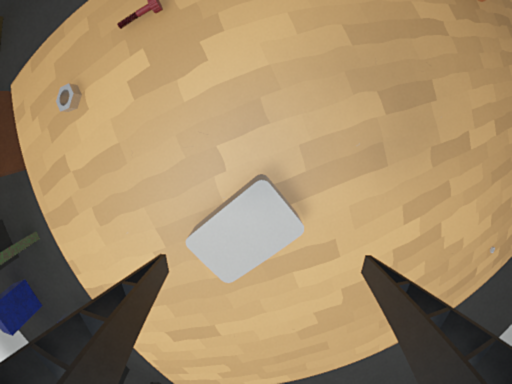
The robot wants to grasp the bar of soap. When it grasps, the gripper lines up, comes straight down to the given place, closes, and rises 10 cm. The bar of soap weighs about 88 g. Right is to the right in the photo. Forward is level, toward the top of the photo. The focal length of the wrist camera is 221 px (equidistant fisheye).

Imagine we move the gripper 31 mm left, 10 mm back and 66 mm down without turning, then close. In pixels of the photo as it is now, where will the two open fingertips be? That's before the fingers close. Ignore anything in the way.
(164, 226) and (285, 230)

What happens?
The fingers miss it, and close on air.
